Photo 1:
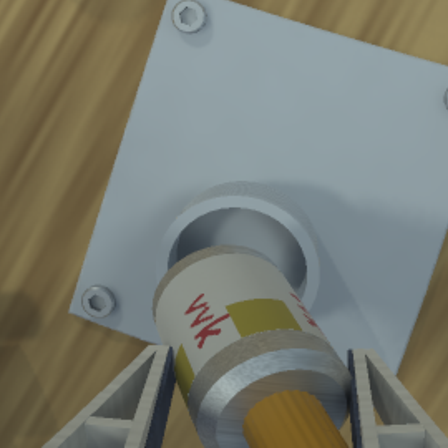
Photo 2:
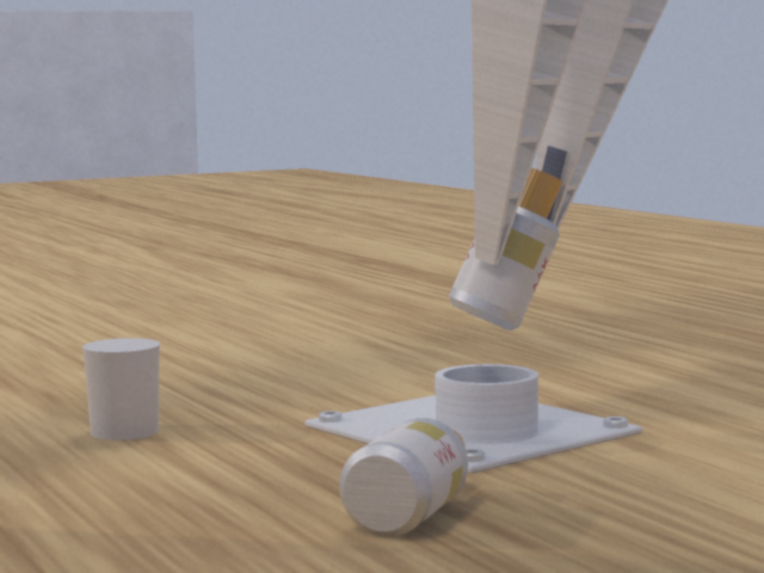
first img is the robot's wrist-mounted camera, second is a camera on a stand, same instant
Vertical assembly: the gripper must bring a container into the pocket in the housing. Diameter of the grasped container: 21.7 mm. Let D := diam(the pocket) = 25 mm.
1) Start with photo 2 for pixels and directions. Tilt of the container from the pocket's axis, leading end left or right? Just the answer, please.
Left
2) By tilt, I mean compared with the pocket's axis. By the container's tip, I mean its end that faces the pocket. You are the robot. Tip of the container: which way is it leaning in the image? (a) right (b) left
b
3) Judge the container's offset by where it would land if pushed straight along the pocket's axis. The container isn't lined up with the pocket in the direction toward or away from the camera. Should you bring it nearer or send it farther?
Farther
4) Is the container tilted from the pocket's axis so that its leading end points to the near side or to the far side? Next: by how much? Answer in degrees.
Near side, 10°
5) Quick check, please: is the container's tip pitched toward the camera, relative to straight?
Yes
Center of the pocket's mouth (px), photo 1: (236, 273)
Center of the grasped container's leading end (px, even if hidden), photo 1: (216, 295)
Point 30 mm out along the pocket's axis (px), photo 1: (219, 326)
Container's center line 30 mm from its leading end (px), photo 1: (276, 409)
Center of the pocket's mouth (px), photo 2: (486, 374)
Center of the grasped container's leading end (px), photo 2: (481, 318)
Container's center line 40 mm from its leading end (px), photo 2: (538, 189)
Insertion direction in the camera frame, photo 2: [0.02, 0.99, 0.14]
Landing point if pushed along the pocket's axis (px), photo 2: (481, 375)
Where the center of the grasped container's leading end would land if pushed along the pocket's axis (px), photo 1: (226, 269)
